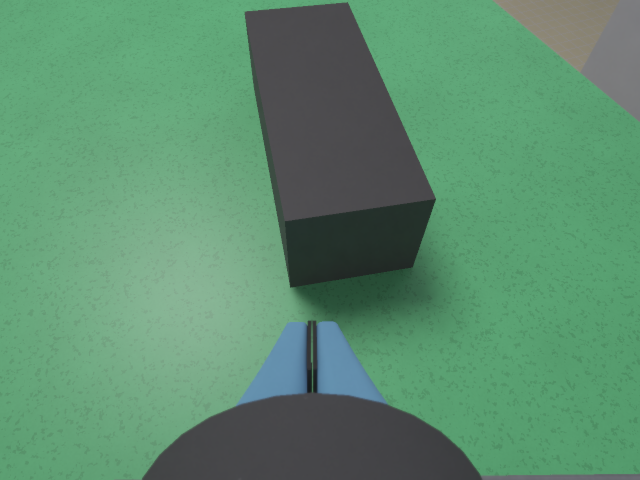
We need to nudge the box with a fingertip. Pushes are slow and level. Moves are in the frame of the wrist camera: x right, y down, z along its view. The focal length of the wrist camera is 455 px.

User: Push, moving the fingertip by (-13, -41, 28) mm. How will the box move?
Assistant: It slides, and turns clockwise by about 5° (seen from above).

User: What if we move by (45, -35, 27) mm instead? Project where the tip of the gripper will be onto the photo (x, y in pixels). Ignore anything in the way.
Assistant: (435, 222)

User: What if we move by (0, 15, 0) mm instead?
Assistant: (312, 382)

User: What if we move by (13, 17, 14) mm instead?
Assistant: (351, 376)

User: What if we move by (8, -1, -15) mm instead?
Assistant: (338, 343)
